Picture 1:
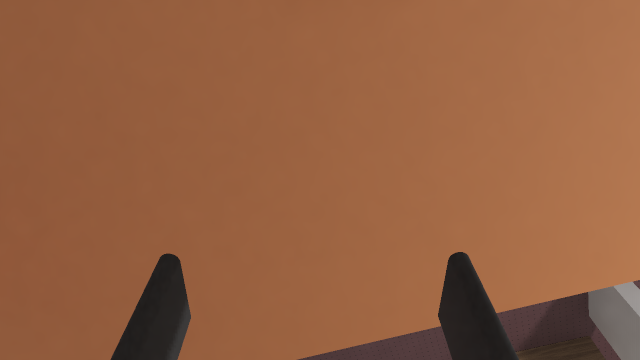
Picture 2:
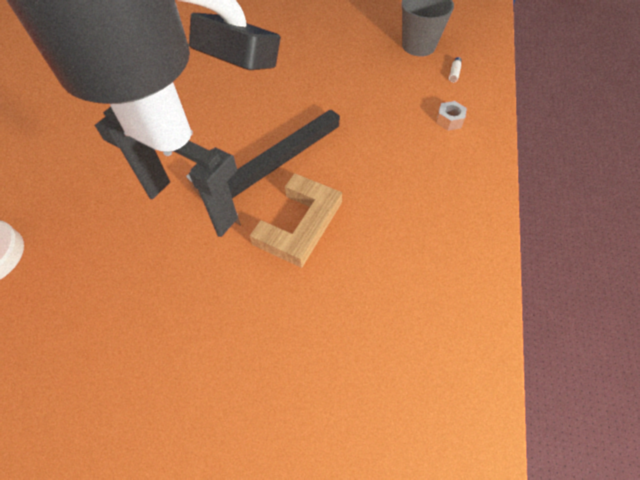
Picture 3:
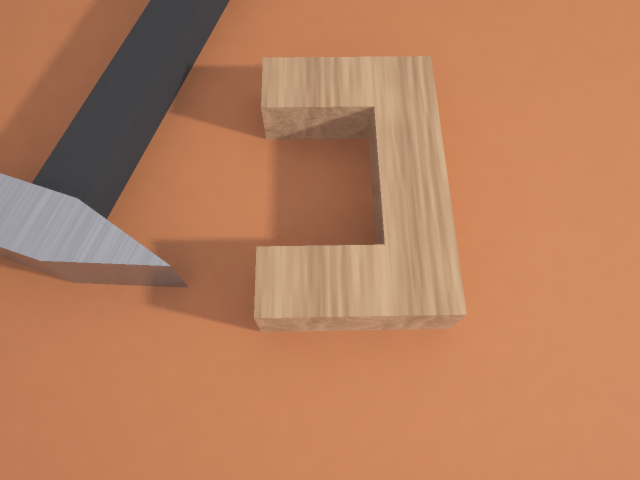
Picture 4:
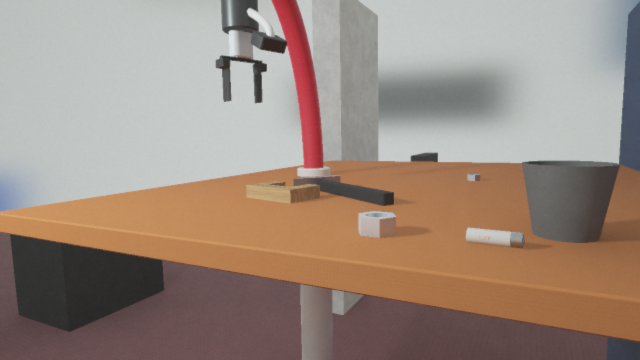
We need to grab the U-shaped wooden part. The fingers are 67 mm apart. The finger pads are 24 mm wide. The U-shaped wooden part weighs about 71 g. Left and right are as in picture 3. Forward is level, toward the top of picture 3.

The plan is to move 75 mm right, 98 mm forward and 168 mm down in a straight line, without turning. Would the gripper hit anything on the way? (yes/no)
yes
